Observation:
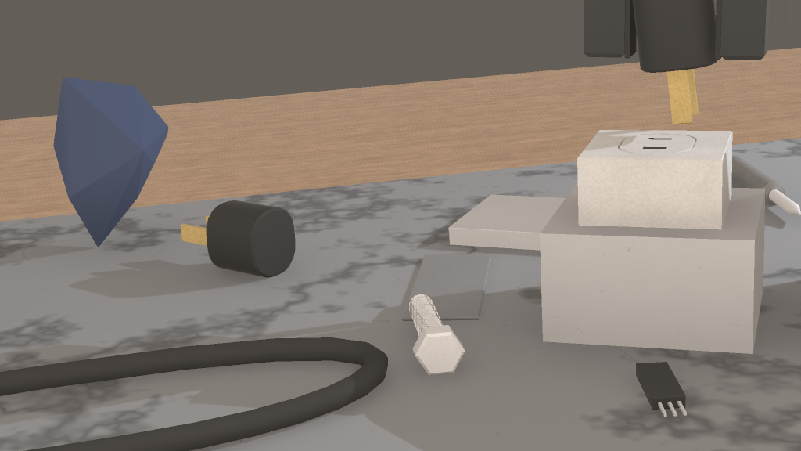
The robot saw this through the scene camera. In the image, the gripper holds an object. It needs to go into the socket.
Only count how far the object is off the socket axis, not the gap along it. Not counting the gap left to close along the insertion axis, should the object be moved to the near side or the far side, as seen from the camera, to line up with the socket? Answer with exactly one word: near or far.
near

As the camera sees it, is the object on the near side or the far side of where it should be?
the far side

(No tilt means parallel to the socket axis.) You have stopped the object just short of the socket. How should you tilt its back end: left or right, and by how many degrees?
Right, 6°

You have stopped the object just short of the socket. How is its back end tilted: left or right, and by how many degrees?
Left, 6°

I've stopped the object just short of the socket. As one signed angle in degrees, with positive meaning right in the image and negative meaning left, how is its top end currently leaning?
-6°

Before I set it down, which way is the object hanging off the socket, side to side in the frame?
Right

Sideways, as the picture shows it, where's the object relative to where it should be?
Too far right

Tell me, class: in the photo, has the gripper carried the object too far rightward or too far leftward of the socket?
It has carried it too far rightward.
